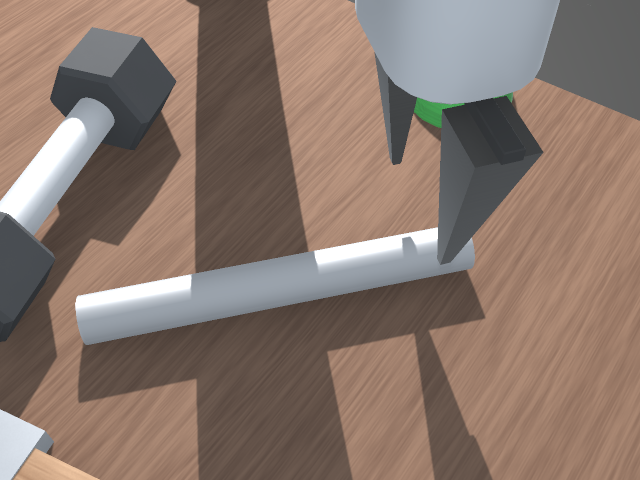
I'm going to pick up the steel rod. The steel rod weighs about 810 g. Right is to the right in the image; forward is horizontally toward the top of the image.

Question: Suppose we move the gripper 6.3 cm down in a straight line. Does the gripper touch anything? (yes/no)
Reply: yes
